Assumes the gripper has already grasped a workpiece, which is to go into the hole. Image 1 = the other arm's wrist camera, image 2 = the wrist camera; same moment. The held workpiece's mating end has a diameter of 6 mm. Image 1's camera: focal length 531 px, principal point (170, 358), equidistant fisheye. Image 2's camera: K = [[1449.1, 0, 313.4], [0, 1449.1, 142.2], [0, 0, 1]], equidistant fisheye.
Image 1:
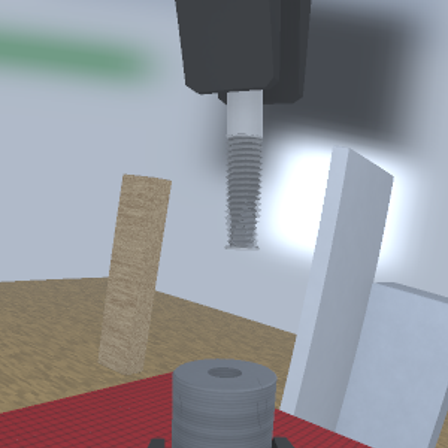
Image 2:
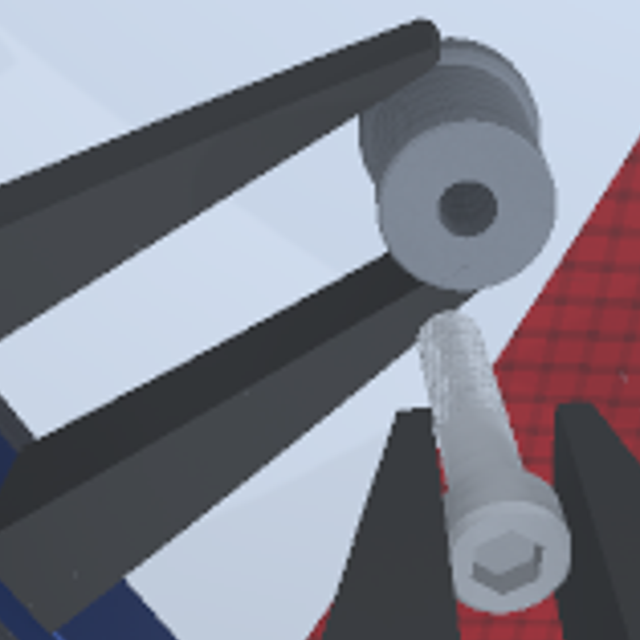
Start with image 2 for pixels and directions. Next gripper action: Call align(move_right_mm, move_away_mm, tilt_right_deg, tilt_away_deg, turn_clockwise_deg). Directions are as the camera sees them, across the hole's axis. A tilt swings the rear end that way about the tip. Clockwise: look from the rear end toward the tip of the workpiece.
align(4.2, -3.4, -2, 0, 0)
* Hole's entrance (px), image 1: (224, 372)
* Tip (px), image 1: (241, 249)
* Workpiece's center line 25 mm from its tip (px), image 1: (244, 99)
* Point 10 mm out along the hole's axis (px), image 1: (226, 318)
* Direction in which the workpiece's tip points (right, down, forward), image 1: [-0.02, 0.97, 0.23]
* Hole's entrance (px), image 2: (467, 209)
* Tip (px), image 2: (449, 339)
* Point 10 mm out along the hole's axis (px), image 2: (476, 245)
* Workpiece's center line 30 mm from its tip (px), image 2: (495, 515)
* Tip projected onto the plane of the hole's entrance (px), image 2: (434, 246)
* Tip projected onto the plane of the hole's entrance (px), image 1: (236, 381)
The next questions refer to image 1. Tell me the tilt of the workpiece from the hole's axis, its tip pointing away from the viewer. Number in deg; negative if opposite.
-2
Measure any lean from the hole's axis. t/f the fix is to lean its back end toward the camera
true
